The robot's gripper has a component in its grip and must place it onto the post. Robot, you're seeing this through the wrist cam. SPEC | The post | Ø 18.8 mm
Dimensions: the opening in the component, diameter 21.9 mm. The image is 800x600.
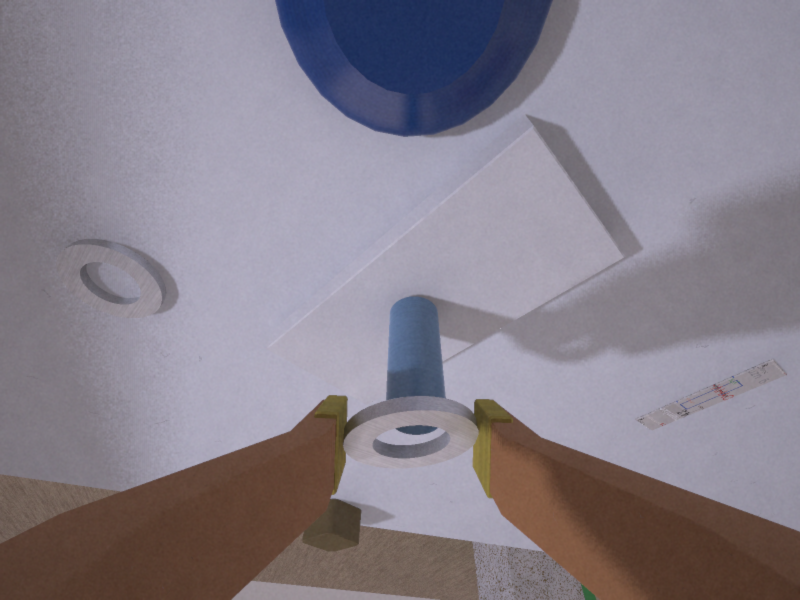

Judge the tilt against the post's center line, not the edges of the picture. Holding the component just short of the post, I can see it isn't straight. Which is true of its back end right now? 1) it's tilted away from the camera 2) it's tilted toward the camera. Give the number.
1
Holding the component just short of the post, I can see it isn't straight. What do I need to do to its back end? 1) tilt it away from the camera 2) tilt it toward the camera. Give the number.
2
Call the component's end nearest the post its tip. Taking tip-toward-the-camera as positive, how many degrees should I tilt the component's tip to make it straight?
-5 degrees
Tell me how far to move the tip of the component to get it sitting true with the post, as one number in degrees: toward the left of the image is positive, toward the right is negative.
-5°
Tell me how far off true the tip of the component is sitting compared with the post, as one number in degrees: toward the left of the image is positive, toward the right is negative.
5°
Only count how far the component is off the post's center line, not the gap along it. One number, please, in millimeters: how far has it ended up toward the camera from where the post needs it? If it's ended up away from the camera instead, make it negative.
+2.0 mm
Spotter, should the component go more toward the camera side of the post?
No
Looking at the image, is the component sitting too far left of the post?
Yes
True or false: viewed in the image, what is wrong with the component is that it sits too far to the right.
False
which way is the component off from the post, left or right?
left
